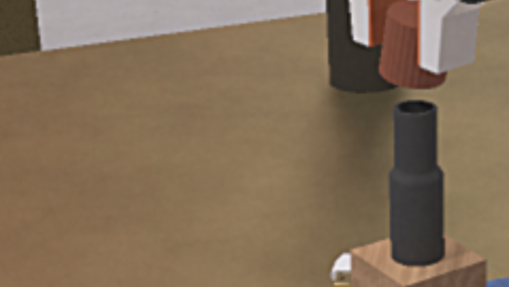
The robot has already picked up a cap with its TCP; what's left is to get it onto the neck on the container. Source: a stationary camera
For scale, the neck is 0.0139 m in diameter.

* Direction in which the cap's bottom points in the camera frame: [-0.17, 0.85, 0.50]
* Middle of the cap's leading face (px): [412, 73]

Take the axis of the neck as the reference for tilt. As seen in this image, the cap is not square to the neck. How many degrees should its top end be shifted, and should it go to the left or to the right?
9 degrees, to the left

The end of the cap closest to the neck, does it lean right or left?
It leans left.
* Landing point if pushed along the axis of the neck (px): [413, 109]
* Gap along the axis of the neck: 11.7 mm
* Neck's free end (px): [415, 107]

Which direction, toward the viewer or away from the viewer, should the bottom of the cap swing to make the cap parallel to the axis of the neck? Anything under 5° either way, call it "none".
Toward

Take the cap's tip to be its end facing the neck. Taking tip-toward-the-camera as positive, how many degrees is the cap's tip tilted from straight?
-8 degrees
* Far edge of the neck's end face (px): [415, 99]

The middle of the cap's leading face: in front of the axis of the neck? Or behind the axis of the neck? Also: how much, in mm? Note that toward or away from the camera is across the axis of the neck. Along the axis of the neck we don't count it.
1.8 mm in front
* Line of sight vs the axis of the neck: 69°
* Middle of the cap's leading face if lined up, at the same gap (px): [414, 71]
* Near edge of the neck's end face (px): [415, 114]
